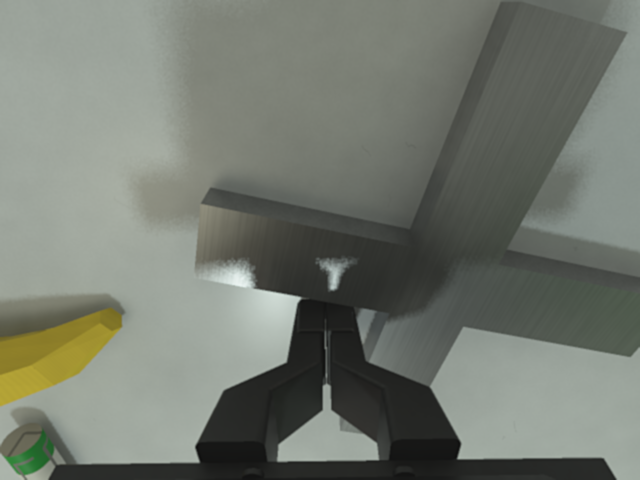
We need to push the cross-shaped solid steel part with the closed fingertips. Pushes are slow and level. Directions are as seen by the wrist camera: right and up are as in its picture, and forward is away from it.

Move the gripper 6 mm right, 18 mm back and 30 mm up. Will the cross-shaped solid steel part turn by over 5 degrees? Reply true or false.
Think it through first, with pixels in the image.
The push goes from (325, 326) to (346, 244).
In the image, it goes mostly up.
The center of mass is at (437, 279).
The push's line passes left of the center of mass.
Pushing up, left of the center of mass, turns it clockwise.
Answer: true

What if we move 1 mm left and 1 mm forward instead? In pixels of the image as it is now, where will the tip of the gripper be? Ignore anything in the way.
(321, 326)

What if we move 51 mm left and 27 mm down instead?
(183, 402)

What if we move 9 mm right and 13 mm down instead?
(350, 361)
